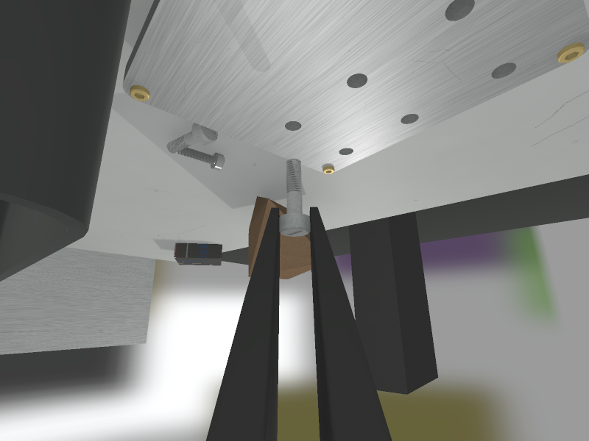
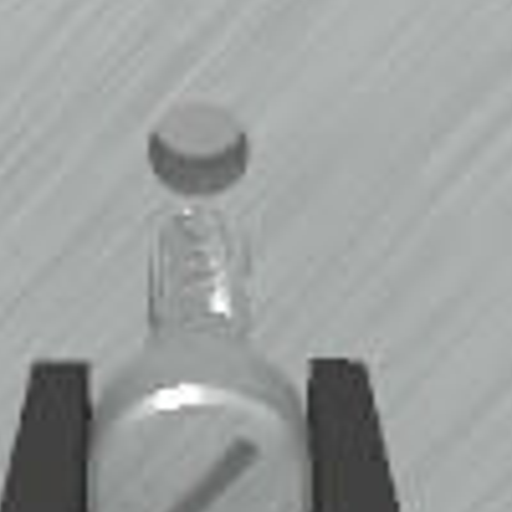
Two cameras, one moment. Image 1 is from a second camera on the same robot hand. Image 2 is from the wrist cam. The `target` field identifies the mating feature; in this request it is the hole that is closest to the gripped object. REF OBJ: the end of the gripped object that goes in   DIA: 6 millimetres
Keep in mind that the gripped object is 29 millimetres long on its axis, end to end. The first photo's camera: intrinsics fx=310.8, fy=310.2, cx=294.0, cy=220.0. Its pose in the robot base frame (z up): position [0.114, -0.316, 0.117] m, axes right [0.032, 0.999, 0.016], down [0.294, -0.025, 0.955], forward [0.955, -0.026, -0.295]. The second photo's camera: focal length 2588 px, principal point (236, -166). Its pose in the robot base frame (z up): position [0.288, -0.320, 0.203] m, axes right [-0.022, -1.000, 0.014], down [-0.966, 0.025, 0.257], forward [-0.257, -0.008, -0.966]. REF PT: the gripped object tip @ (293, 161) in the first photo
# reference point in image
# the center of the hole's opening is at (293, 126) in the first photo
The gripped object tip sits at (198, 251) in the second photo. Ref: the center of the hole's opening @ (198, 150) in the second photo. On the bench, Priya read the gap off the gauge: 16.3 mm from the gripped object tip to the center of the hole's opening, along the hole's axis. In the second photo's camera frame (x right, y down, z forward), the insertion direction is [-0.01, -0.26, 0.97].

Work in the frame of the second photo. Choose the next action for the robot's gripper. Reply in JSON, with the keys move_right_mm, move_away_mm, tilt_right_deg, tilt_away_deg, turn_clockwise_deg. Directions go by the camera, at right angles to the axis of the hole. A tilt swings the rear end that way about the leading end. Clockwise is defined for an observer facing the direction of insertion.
{"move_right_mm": 0.0, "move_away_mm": 0.0, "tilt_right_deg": 0, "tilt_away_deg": 0, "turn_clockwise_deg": 0}
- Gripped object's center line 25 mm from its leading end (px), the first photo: (294, 222)
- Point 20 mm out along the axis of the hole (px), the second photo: (198, 277)
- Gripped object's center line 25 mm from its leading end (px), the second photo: (199, 456)
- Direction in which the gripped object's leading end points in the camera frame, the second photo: [-0.01, -0.26, 0.96]
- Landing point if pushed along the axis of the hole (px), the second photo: (198, 150)
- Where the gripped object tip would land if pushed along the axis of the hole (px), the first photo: (293, 126)
